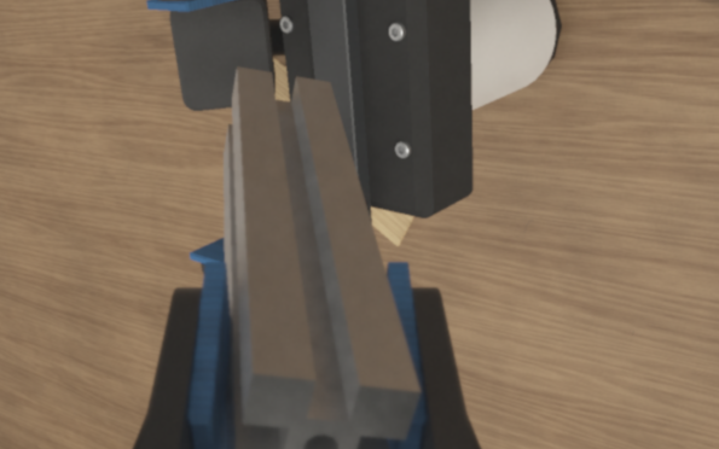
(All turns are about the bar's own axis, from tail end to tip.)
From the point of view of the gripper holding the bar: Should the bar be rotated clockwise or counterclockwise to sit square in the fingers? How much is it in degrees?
counterclockwise, 11°
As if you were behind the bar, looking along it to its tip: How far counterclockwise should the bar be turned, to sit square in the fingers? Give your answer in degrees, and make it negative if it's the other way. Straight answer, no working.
11
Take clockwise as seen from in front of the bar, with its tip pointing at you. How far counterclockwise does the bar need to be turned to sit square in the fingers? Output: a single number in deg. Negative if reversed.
-11
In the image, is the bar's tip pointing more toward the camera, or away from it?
away
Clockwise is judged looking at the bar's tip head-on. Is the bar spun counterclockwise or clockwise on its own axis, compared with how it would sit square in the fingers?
counterclockwise
